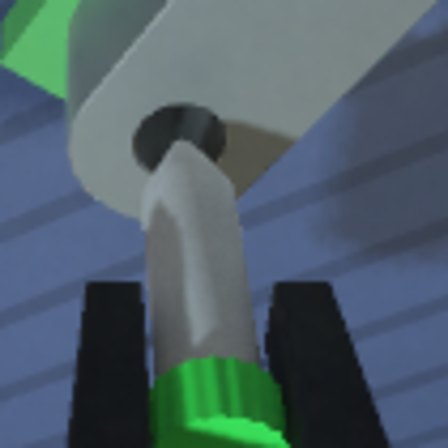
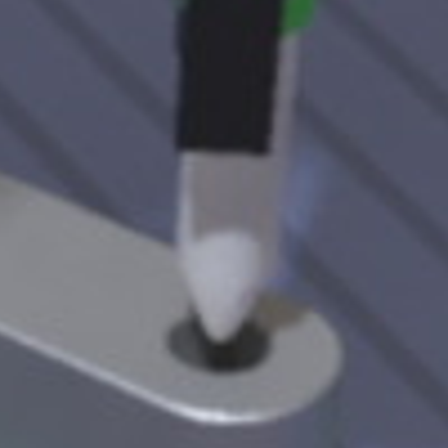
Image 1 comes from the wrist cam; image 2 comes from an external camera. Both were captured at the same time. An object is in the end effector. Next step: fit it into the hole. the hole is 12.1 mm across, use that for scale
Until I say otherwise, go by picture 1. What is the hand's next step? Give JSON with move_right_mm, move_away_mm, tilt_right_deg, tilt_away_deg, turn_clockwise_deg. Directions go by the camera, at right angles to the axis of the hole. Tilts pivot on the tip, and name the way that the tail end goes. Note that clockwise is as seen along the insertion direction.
{"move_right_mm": -0.2, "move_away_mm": 0.0, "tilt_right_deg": 0, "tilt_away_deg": 0, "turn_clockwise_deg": 0}
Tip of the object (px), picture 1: (182, 148)
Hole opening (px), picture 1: (180, 143)
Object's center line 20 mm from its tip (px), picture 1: (194, 250)
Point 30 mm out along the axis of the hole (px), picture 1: (198, 302)
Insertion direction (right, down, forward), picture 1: [0.00, -0.70, 0.72]
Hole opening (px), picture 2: (219, 341)
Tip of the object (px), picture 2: (220, 332)
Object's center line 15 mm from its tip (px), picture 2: (229, 225)
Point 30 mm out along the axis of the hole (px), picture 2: (237, 122)
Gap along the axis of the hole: 1.1 mm
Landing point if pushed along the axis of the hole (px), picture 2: (219, 340)
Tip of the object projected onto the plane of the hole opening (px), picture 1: (181, 143)
